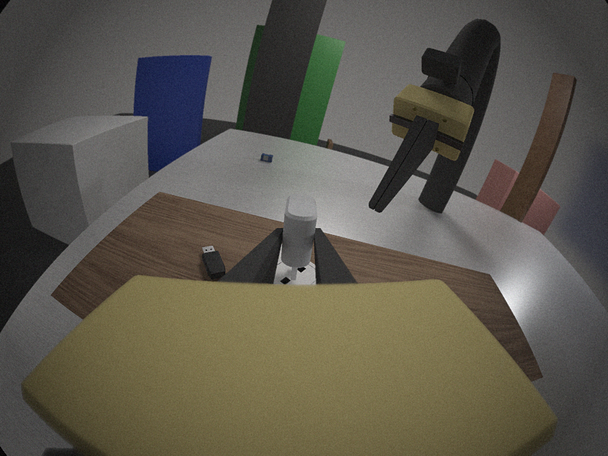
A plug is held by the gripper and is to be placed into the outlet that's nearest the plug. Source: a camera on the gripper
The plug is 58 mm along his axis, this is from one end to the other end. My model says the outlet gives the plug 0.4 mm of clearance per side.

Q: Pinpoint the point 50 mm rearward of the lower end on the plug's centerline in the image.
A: (300, 214)
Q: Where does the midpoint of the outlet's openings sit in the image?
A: (293, 274)
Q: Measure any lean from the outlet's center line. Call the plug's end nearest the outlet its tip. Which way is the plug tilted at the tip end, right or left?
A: Right
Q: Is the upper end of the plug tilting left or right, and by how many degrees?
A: Left, 7.2 degrees
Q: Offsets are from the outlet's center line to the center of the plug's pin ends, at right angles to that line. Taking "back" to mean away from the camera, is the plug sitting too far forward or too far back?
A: too far forward
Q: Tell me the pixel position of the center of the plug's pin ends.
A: (293, 269)
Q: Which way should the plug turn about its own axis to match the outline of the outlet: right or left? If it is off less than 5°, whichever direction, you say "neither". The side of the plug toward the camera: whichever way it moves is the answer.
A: Left
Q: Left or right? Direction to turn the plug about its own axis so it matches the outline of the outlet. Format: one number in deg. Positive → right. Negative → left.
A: -36.2
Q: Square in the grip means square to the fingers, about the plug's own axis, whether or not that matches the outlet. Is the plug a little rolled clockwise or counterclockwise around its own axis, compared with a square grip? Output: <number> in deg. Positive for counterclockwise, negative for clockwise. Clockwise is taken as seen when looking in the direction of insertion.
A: 0.7
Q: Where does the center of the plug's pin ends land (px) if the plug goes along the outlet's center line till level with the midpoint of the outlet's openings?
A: (291, 276)
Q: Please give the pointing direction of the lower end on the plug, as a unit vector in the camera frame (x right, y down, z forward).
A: [-0.12, 0.86, 0.49]
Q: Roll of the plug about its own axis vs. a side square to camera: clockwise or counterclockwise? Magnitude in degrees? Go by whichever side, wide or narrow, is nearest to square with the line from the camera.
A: Counterclockwise, 2.1°
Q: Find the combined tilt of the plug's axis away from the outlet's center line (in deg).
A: 7.9°
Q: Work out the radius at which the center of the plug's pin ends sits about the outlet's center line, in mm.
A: 2.4 mm
